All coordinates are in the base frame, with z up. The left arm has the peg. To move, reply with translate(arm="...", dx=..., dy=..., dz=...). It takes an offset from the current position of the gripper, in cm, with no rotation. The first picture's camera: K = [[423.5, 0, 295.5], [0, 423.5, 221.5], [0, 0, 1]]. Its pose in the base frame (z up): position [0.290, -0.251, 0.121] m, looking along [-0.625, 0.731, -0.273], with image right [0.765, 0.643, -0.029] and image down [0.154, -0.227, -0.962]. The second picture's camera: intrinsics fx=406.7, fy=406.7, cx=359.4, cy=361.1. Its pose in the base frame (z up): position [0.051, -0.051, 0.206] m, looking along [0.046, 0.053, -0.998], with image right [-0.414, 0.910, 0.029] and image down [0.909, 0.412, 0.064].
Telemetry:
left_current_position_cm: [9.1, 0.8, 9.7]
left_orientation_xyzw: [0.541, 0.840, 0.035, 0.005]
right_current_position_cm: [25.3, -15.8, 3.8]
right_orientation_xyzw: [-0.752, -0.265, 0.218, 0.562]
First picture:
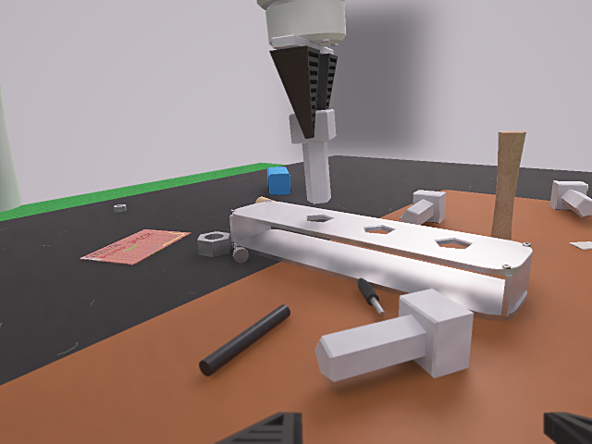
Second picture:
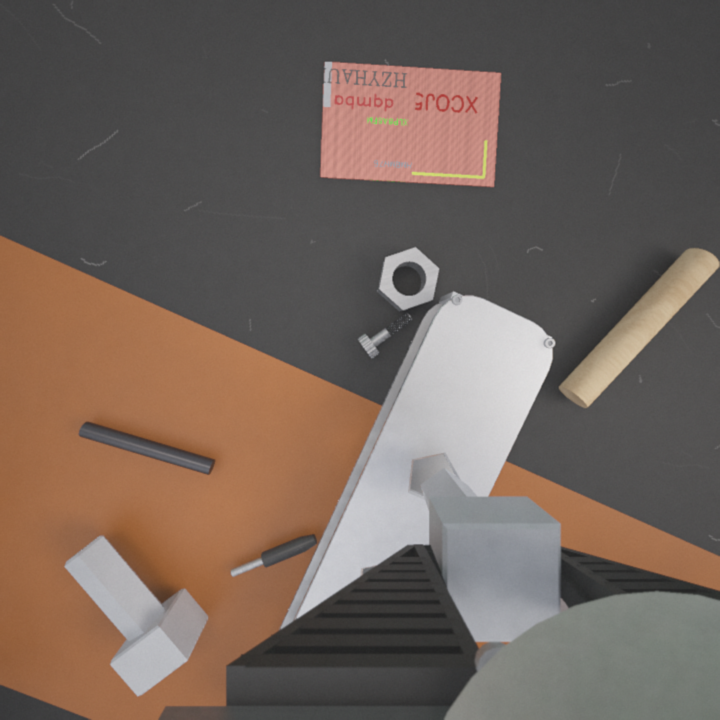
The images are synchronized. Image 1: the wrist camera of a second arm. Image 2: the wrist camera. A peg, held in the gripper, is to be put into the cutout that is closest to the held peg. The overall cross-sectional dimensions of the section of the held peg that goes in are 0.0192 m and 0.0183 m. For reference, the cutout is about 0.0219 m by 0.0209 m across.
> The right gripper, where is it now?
[25.3, -15.8, 3.8]
